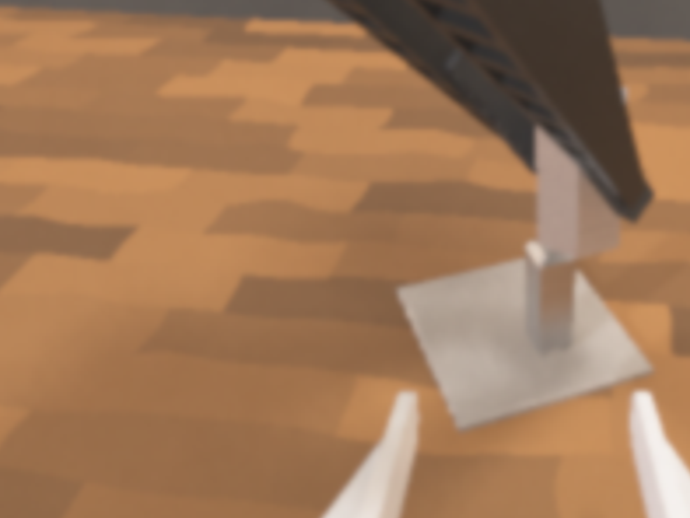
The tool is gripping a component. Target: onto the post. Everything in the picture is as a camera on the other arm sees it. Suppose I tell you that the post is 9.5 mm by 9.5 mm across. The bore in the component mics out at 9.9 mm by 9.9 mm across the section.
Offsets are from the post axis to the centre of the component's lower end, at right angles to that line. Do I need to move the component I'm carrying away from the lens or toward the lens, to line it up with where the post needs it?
I need to move it away from the lens.

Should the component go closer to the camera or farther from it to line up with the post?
Farther

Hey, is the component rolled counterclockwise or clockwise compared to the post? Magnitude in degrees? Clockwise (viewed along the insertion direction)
1.6° counterclockwise

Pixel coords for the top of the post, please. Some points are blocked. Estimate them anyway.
[550, 245]

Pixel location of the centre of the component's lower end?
[579, 234]

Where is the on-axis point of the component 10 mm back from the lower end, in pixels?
[580, 193]

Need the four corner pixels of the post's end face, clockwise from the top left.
[529, 240], [559, 233], [572, 250], [542, 257]

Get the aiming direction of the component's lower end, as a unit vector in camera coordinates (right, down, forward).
[0.01, 0.84, 0.55]

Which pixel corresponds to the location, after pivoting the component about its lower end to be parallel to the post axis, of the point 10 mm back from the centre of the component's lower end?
[581, 194]

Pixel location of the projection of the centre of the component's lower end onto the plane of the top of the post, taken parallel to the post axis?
[577, 275]

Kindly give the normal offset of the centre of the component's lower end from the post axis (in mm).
12.8
